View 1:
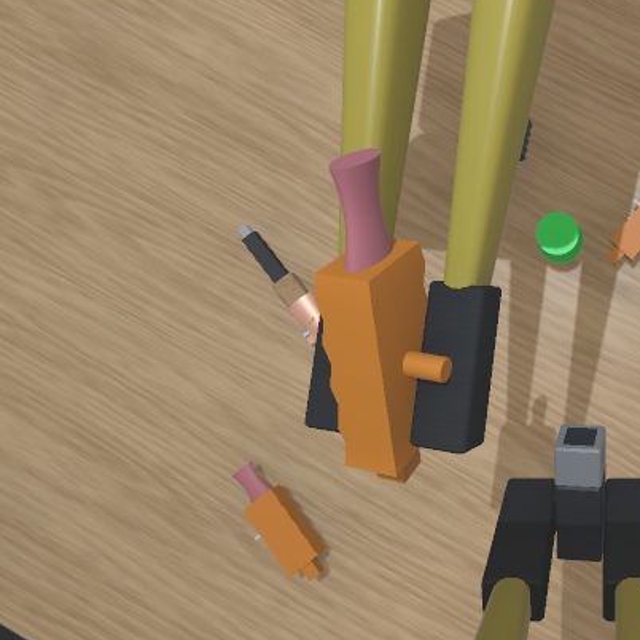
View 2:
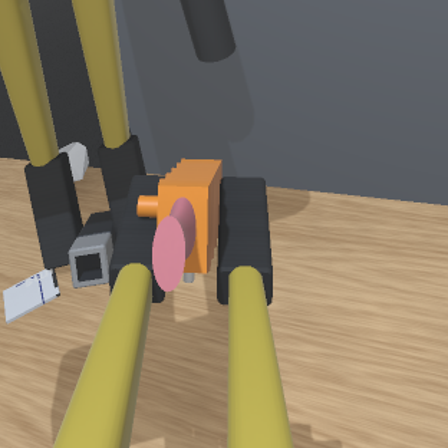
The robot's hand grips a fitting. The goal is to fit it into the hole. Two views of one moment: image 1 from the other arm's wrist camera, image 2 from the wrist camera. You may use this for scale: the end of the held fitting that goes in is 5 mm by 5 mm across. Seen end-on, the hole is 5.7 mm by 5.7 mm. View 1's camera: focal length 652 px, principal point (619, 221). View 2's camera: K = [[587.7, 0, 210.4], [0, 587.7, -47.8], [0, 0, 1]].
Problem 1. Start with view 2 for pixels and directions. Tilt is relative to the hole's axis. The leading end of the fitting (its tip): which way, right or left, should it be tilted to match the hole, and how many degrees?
Left, 6°

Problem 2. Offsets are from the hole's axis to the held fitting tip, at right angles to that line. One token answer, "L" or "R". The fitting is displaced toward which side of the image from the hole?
R

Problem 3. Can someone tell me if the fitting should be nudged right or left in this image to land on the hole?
It should be nudged left.

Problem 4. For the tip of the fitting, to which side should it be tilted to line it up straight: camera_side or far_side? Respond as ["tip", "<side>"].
["tip", "camera_side"]

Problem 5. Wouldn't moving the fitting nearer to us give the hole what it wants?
No

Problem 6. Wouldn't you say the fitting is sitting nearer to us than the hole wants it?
Yes

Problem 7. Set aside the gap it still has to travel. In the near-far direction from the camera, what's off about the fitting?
It's too near the camera.

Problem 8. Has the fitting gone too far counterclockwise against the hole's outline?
No
